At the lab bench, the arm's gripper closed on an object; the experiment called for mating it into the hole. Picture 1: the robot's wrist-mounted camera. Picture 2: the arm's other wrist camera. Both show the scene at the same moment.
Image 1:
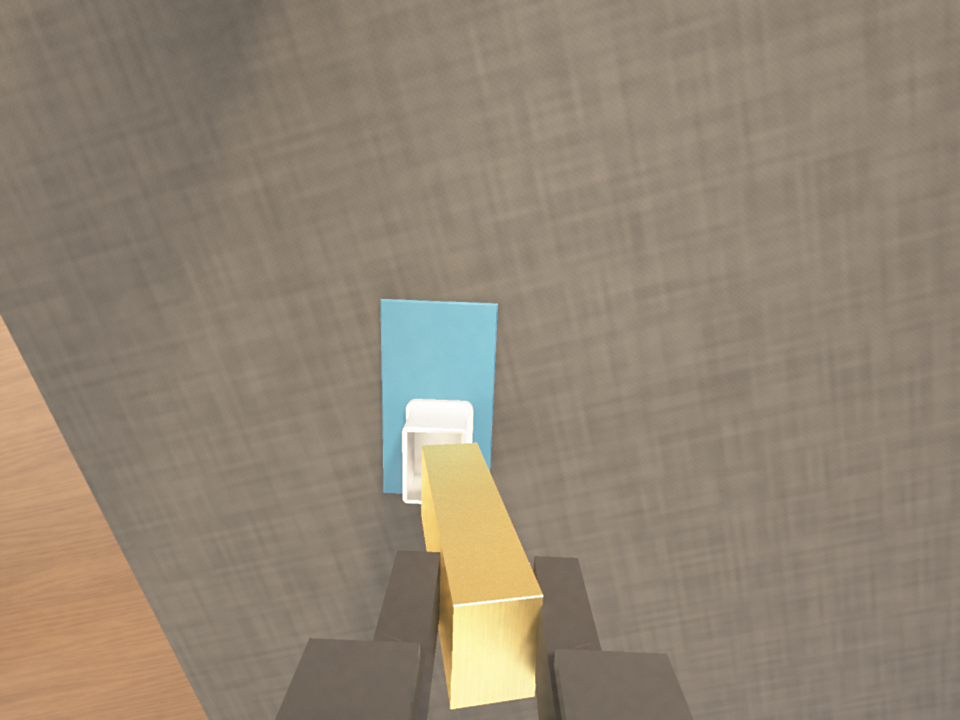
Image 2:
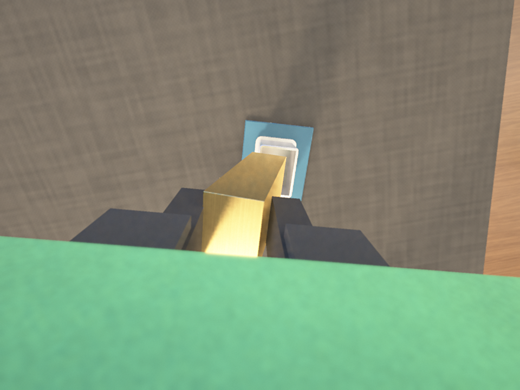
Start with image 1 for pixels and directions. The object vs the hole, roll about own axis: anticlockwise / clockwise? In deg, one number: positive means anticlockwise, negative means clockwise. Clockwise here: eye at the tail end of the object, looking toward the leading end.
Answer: 0.0

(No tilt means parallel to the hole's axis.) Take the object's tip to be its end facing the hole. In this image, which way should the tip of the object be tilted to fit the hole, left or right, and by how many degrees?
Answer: Right, 11.9 degrees

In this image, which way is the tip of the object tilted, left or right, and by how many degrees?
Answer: Left, 11.9 degrees

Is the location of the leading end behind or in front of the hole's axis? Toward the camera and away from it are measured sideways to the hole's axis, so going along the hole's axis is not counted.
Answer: in front

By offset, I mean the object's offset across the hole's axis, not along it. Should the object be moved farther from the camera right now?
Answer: Yes
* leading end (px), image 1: (448, 479)
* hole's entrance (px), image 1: (433, 467)
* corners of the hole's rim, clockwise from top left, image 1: (406, 431), (461, 433), (459, 502), (406, 500)
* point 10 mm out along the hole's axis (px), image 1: (430, 480)
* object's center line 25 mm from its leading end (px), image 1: (459, 518)
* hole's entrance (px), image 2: (276, 172)
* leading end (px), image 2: (266, 177)
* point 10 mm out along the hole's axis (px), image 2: (277, 176)
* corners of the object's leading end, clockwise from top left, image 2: (252, 151), (286, 156), (279, 202), (247, 197)
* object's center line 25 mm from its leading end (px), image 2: (258, 190)
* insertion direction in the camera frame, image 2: [-0.03, -0.33, 0.94]
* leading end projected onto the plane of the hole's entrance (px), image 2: (265, 173)
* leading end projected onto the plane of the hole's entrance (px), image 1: (451, 465)
